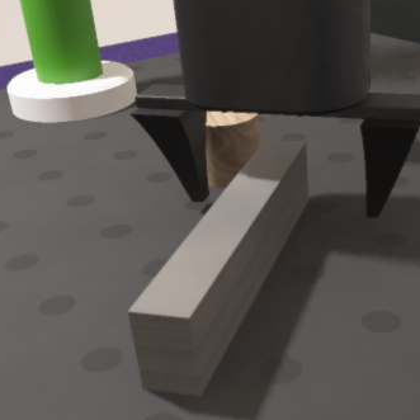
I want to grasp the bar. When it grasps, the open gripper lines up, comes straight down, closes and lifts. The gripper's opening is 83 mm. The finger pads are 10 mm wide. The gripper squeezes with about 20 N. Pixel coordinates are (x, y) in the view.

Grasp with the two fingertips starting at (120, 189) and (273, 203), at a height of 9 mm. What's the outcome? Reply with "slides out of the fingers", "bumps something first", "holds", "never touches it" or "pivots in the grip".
bumps something first
